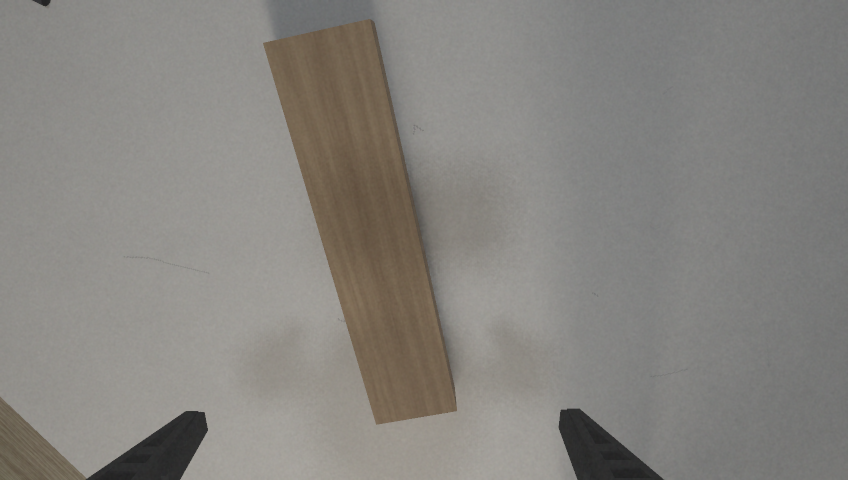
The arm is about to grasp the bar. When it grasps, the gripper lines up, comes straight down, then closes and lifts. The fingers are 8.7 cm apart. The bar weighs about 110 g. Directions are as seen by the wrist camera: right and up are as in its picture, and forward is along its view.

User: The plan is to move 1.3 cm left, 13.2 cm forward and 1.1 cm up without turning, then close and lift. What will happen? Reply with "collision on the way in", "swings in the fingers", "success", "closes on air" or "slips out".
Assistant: success

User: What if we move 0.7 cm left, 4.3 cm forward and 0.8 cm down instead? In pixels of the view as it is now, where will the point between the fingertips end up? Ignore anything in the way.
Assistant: [372, 398]

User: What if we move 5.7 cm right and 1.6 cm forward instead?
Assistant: [590, 398]
